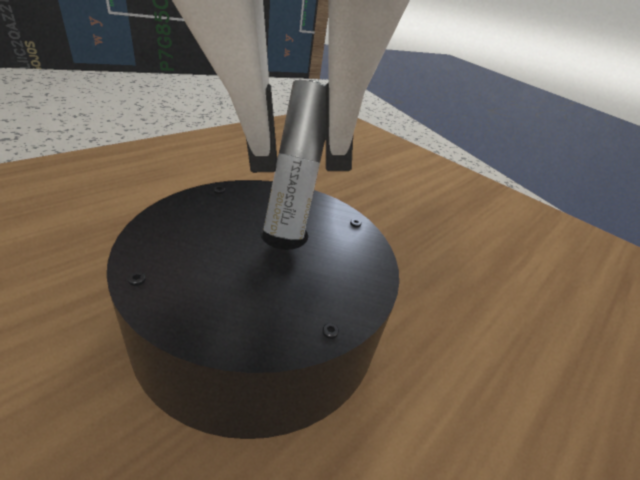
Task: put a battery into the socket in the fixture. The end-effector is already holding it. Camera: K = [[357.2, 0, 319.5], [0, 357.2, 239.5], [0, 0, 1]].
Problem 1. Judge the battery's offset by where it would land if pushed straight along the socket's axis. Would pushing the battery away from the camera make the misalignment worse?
No
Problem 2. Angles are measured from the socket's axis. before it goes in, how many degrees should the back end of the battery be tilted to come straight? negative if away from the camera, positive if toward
+26°
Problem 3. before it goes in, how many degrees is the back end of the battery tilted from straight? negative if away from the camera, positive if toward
-26°
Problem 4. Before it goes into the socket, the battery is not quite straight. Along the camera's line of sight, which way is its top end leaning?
Away from the camera
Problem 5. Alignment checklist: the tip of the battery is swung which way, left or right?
left
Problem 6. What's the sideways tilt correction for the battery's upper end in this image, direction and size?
Left, 6°
